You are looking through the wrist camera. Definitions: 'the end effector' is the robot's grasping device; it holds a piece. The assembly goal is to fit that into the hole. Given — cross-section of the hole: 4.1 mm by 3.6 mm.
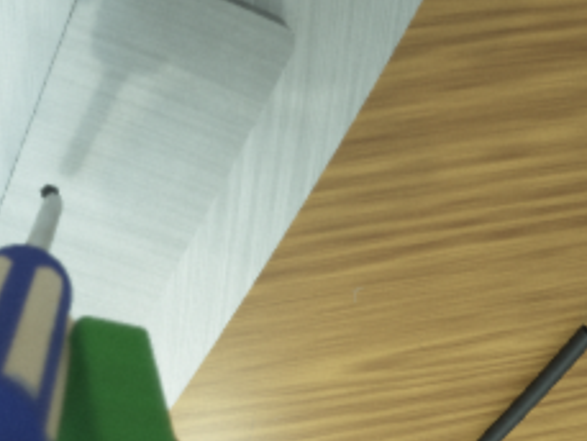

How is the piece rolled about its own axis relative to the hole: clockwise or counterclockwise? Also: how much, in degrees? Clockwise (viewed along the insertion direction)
Unclear from this view: somewhere between 4° clockwise and 32° counterclockwise. A closer look or another angle would help.
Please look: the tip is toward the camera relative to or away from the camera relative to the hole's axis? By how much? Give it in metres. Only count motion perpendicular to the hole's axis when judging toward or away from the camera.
Toward, 0.0029 m
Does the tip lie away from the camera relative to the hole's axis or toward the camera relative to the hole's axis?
Toward
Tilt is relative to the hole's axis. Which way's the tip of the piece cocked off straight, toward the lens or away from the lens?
Away
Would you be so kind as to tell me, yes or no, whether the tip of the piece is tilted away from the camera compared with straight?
Yes
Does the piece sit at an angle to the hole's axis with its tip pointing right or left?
Right
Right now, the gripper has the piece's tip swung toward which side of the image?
Right
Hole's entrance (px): [49, 192]
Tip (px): [53, 202]
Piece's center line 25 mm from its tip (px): [39, 243]
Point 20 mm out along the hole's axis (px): [41, 251]
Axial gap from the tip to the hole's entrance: 0.0082 m
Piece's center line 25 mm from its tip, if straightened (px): [42, 285]
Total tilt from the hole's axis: 17°
